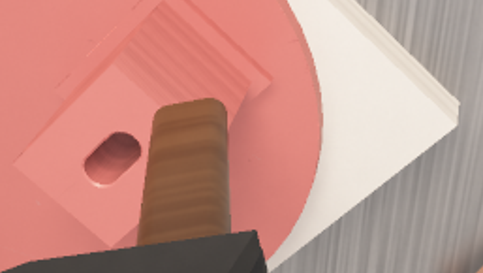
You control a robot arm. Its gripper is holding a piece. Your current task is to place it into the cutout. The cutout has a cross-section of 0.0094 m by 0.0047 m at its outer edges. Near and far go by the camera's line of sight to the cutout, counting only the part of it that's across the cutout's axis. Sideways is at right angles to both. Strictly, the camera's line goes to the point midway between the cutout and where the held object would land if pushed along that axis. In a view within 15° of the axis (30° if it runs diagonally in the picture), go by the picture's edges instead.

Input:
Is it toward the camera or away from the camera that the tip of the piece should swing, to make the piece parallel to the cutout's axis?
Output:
Toward
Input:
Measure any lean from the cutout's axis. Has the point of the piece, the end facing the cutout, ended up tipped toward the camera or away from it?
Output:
Away from it
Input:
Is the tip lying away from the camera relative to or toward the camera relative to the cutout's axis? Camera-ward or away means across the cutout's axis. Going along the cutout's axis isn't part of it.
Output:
Toward
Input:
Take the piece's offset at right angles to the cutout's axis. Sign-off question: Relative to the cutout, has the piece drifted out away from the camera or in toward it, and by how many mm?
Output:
In toward the camera, 12.5 mm
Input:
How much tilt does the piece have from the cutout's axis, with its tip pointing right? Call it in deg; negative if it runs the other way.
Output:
-9.6
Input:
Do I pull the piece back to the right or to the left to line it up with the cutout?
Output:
left
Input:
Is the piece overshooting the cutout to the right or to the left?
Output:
right
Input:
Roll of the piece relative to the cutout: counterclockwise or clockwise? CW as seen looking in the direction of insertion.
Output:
Clockwise
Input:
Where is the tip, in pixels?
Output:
[190, 118]
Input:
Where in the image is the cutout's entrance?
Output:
[111, 160]
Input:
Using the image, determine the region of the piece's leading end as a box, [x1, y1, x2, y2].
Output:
[152, 97, 227, 138]
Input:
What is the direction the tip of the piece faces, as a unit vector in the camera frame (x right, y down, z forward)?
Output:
[-0.11, -0.35, 0.93]
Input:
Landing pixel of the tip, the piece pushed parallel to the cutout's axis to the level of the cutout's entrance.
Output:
[193, 112]
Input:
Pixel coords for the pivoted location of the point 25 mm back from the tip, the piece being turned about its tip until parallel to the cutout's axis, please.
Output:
[122, 236]
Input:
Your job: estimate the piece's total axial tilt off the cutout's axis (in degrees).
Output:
15.9°
